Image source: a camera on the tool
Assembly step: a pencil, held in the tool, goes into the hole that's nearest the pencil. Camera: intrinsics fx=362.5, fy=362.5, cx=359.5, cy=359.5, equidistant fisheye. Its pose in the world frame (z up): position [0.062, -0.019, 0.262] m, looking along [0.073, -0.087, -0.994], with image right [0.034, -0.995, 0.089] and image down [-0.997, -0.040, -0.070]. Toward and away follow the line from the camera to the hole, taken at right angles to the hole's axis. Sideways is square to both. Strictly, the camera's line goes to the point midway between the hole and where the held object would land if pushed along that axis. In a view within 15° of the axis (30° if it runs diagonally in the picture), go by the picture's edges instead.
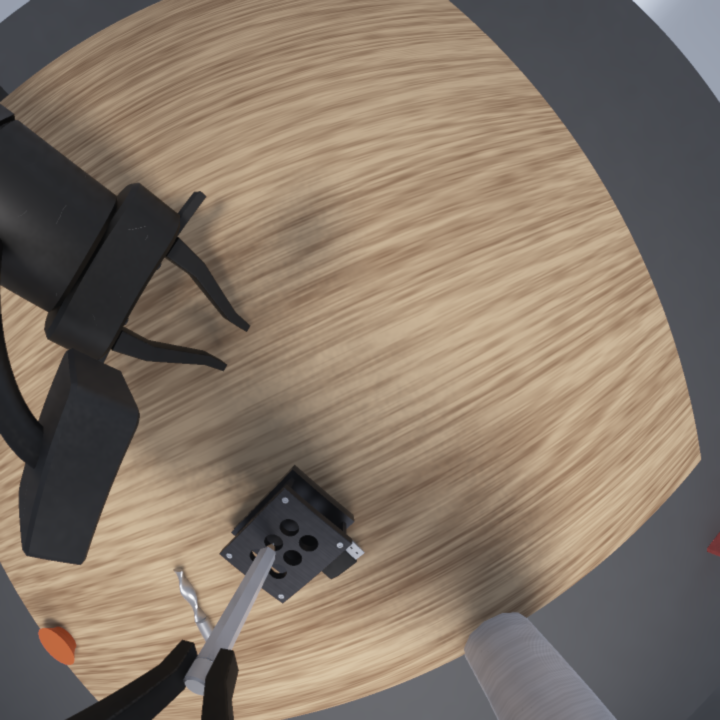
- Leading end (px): (273, 543)
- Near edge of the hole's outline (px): (276, 535)
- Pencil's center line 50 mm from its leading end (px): (251, 584)
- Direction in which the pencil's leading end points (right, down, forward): [0.01, 0.04, 1.00]
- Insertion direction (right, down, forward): [-0.03, 0.01, 1.00]
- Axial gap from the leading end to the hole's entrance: 2 mm
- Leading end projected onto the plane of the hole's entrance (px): (273, 542)
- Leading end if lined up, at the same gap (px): (273, 543)
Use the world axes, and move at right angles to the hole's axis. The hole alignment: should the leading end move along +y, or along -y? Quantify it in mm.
0 mm
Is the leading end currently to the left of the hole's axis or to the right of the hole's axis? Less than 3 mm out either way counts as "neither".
neither
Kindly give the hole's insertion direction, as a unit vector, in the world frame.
[0.06, -0.05, -1.00]
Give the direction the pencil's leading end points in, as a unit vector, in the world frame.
[0.03, -0.09, -0.99]
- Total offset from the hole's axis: 0 mm
